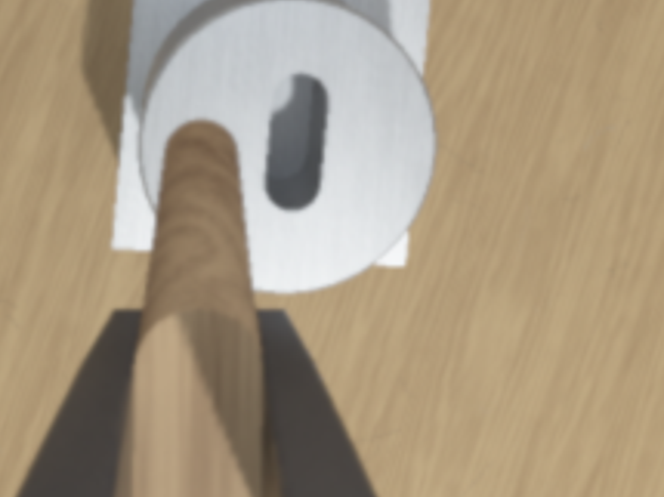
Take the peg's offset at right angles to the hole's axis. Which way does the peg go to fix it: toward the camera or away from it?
Away from the camera, 10 mm.

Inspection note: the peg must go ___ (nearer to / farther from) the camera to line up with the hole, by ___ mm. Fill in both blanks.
Farther from, 10 mm

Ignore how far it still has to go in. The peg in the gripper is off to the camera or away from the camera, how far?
To the camera, 10 mm.

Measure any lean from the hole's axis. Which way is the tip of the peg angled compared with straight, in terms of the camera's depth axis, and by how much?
Toward the camera, 2°

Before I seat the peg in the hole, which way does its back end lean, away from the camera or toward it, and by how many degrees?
Away from the camera, by 2 degrees.

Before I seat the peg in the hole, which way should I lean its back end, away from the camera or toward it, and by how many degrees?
Toward the camera, by 2 degrees.

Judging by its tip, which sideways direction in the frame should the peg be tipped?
Left

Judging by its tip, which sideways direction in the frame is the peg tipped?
Right

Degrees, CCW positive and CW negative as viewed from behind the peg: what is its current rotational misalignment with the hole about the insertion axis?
4°

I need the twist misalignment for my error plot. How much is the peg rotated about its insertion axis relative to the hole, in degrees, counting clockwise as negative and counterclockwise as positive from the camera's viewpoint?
4°

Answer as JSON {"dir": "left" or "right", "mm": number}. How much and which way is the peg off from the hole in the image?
{"dir": "left", "mm": 25}

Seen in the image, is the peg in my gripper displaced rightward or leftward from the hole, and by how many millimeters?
Leftward, 25 mm
